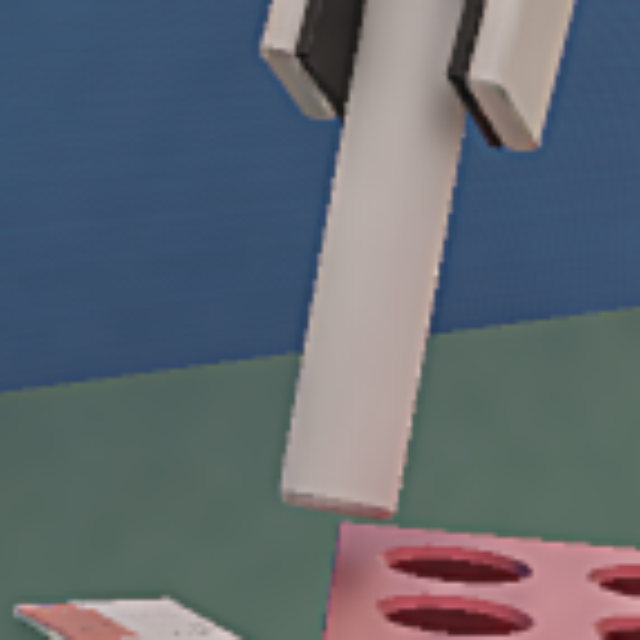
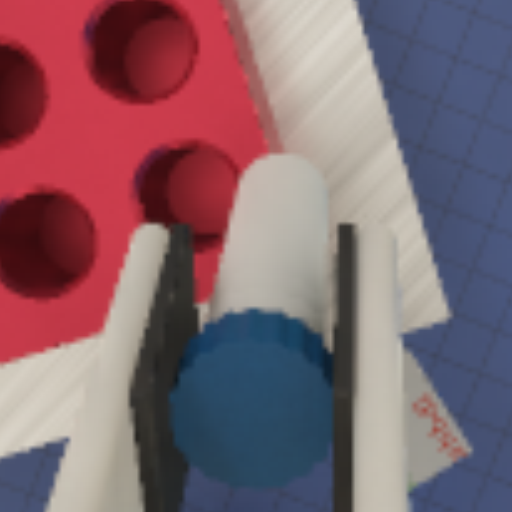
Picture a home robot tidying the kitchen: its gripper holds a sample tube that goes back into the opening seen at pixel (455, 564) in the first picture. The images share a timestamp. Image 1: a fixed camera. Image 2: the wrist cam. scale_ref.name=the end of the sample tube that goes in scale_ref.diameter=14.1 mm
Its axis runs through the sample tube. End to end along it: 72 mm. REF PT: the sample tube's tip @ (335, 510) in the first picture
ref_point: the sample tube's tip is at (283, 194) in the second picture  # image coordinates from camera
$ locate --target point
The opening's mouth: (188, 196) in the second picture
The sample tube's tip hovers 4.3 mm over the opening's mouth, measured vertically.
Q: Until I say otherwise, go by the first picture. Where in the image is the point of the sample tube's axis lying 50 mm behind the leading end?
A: (408, 98)
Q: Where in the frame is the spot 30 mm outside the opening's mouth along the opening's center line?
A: (480, 316)
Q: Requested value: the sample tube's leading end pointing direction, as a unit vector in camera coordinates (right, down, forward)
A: [-0.17, 0.98, 0.03]
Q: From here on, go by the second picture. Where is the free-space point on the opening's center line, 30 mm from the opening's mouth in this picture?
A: (160, 203)
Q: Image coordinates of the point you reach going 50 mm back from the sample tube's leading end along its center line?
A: (265, 327)
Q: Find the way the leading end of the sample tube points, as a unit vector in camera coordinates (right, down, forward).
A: [-0.02, -0.38, 0.93]
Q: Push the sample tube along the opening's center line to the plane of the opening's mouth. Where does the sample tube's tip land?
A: (284, 193)
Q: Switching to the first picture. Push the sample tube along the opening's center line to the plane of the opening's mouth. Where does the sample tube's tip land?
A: (332, 545)
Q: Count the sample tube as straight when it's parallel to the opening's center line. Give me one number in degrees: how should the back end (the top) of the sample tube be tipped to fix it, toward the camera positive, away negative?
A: +16°
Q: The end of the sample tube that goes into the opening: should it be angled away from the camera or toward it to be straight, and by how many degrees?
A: Away from the camera, 16°
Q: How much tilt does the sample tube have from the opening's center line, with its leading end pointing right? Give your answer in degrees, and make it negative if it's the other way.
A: -5
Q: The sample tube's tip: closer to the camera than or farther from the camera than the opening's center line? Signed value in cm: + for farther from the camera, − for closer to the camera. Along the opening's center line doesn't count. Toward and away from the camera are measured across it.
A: 0.41
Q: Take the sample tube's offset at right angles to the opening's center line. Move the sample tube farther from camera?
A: No
